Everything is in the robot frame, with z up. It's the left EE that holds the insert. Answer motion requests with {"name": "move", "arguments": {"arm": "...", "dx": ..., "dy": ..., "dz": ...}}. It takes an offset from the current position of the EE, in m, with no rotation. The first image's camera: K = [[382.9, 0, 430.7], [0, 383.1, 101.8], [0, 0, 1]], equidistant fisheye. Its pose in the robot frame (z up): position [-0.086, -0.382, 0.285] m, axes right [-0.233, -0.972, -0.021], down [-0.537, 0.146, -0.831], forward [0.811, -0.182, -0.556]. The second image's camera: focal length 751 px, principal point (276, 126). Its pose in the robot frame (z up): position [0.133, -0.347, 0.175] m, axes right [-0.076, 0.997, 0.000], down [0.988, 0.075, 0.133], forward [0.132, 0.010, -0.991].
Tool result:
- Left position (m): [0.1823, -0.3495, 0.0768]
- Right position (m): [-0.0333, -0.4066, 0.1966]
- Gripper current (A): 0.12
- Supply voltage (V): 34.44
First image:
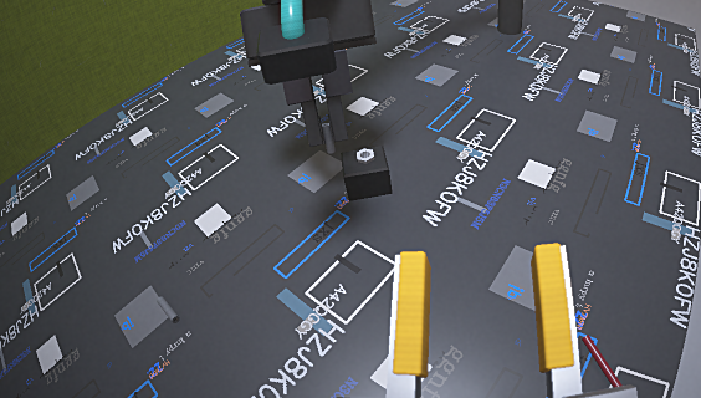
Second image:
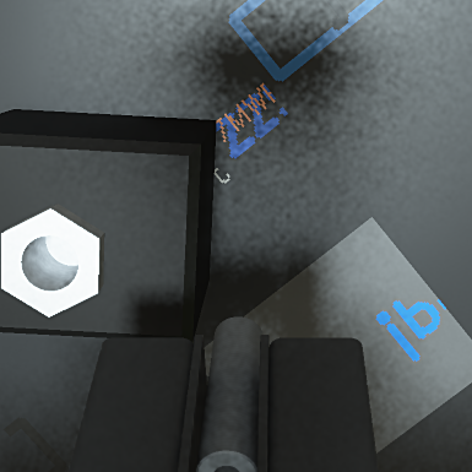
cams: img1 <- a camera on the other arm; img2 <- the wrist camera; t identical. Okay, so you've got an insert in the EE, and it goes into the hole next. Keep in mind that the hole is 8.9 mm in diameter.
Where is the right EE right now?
[-0.0333, -0.4066, 0.1966]

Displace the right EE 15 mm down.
{"name": "move", "arguments": {"arm": "right", "dx": 0.0000, "dy": 0.0000, "dz": -0.0150}}

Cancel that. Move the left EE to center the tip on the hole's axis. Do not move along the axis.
{"name": "move", "arguments": {"arm": "left", "dx": -0.0088, "dy": -0.0298, "dz": 0.0000}}
